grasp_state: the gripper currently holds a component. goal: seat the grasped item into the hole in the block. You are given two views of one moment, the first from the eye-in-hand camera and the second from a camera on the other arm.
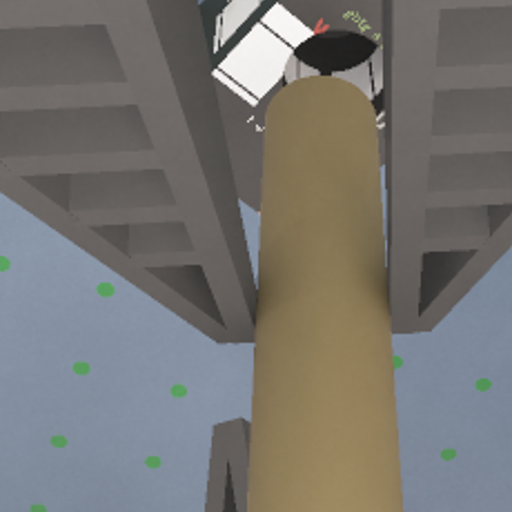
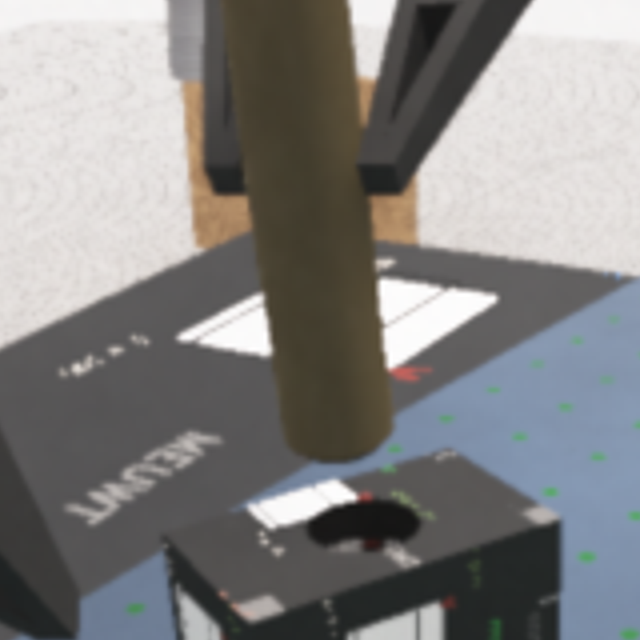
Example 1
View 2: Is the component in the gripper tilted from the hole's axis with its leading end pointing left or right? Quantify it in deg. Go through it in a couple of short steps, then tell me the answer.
Leading end at [340, 442]
50 mm back along its center line: [295, 88]
If it were straight, that would be at [321, 76]
The difference has a component of 25.5 px left
At about 8.22 px/mm, that's 25.5 / 8.22 = 3.1 mm
Its tail end leans asin(3.1 / 50) = 4° that way, so its leading end points right
Final answer: 4 degrees right

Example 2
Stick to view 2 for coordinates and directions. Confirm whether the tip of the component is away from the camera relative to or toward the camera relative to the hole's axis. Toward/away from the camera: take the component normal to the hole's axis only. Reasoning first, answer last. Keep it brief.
View 2: leading end at [340, 442], hole at [363, 524]
View 1: leading end at [320, 114], hole at [337, 81]
Let g be the gap along the axis, d the offset away from view 2's camera, and s the offset to the right in view 2
s ≈ -2.4 mm
In view 2 it looks 11.2 mm out along the axis: 0.89 g + 0.46 d = 11.2
In view 1 it looks 4.3 mm out along the axis: 0.42 g - 0.87 d - 0.25 s = 4.3
Solving: g = 11.8 mm, d = 1.5 mm
Final answer: away

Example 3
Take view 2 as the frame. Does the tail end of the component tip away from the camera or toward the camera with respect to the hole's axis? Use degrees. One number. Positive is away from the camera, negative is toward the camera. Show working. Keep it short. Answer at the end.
If it were straight, the component would be seen about 66° from end-on
It's seen about 60° from end-on
Its tail end leans 66 - 60 = 6° toward the camera, so its leading end points away from the camera
Final answer: -6
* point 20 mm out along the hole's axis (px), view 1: [343, 146]
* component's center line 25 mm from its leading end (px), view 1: [322, 228]
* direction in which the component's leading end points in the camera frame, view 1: [-0.07, -0.64, 0.76]
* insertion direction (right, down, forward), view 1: [-0.10, -0.54, 0.83]
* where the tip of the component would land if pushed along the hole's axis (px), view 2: [345, 520]
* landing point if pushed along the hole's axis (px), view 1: [318, 78]

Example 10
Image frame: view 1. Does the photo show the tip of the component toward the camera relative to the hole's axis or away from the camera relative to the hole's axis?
toward

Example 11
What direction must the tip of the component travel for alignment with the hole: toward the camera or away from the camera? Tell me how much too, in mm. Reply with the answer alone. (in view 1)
0.8 mm away

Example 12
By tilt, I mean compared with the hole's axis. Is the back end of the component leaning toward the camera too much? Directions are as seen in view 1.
No

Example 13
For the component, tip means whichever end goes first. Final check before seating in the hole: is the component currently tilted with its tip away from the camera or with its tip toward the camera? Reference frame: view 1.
It is tilted with its tip 7° toward the camera.
